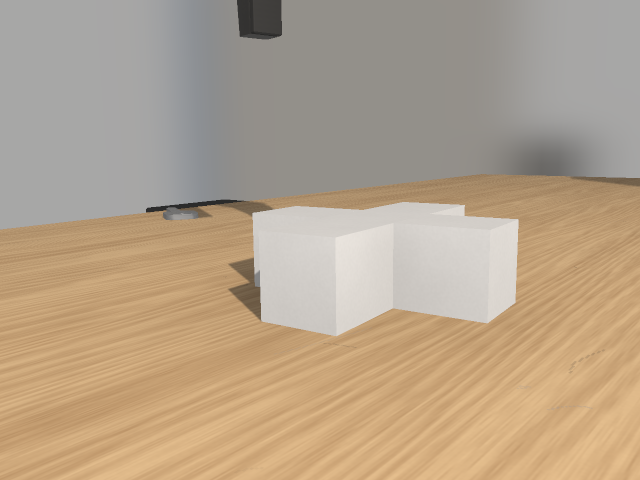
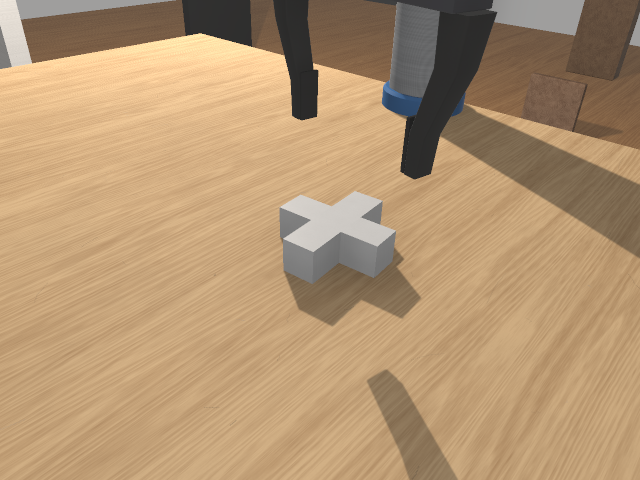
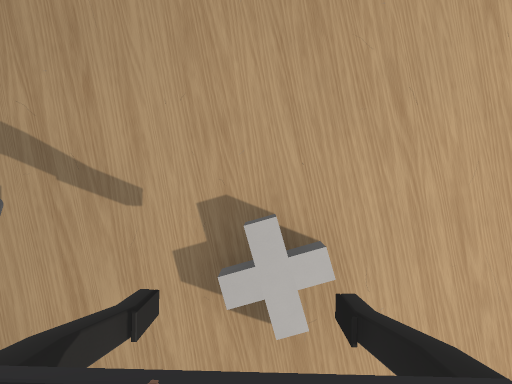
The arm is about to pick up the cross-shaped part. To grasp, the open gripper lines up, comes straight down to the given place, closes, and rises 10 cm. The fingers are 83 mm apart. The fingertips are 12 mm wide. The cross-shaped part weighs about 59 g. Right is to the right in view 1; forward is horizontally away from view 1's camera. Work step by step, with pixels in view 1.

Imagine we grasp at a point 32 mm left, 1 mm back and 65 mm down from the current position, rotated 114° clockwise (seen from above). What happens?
Open fingertips: [105, 242] and [372, 228]
Their height above the table: 16 mm
Way in: a finger hits the cross-shaped part at [376, 209].
Answer: A finger hits the cross-shaped part on the way in.
